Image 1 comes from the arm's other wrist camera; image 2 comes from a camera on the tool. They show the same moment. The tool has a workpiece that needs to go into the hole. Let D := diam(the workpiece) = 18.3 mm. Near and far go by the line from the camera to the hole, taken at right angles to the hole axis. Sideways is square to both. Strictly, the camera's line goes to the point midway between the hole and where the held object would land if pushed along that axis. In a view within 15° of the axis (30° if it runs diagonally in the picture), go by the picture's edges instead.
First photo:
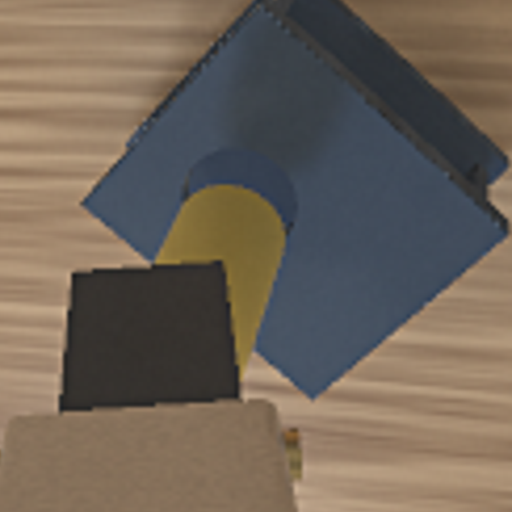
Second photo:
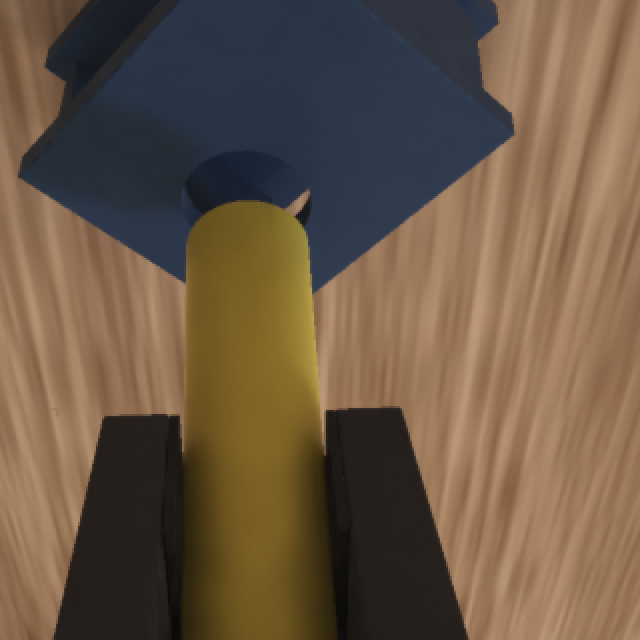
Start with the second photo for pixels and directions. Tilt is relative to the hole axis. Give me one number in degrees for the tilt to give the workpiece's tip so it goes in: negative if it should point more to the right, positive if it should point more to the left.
-3.6°

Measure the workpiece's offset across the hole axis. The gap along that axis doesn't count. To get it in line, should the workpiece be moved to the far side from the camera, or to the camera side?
To the far side from the camera, 1 mm.

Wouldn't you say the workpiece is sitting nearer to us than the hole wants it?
Yes

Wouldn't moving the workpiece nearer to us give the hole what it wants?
No

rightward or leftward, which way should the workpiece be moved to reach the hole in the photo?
leftward

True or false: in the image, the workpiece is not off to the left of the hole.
True

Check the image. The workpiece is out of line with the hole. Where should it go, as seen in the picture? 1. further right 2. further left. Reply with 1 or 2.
2
